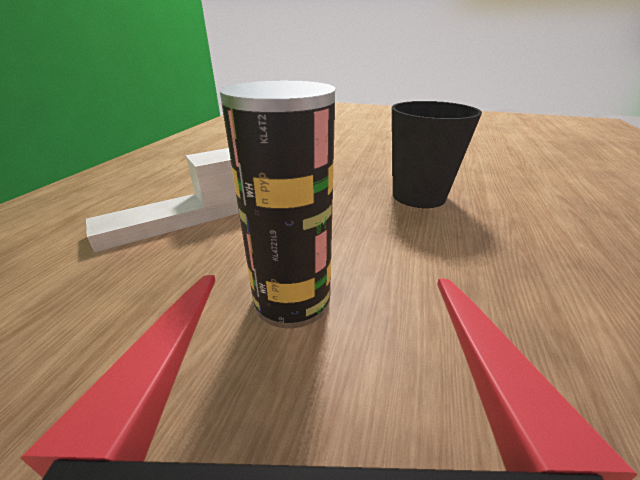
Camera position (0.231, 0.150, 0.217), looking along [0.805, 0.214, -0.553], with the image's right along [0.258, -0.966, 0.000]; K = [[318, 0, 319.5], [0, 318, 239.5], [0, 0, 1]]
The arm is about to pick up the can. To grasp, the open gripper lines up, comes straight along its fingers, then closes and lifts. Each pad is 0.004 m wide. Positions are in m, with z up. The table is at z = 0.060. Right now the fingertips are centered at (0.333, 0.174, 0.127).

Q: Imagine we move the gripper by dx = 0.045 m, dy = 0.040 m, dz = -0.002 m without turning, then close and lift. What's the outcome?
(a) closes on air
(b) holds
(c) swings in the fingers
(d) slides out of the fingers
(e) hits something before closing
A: b
